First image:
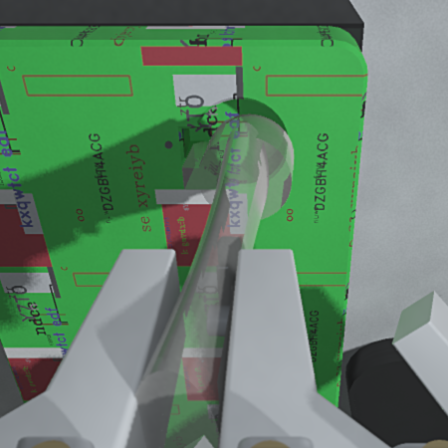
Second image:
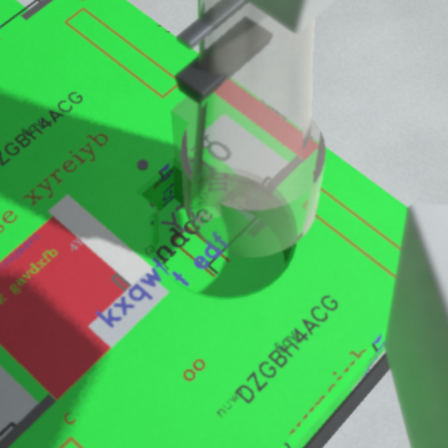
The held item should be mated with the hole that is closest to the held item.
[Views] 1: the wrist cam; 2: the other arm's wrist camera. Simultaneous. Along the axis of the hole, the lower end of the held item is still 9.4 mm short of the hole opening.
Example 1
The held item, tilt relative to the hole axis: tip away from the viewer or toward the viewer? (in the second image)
Toward

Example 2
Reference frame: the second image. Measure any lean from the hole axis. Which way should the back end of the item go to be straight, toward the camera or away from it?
Toward the camera, by 2°.

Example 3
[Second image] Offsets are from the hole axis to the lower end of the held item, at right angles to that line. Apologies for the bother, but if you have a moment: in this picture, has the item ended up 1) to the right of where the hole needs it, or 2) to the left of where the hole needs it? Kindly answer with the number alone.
1

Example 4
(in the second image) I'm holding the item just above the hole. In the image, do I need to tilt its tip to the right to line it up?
No

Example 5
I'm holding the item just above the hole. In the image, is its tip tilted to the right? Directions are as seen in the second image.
Yes

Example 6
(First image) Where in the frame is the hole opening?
(240, 144)

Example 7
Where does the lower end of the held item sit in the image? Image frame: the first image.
(251, 152)

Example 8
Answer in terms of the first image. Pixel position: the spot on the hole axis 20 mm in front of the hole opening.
(235, 179)

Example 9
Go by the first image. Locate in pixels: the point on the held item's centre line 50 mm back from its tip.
(220, 276)

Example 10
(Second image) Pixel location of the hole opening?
(222, 230)

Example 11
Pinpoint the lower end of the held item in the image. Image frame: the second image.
(250, 206)

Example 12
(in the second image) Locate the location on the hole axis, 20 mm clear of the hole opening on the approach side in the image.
(229, 166)

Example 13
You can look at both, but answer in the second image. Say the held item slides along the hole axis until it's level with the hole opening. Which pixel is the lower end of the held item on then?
(245, 234)

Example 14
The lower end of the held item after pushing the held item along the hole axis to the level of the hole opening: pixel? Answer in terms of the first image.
(253, 137)
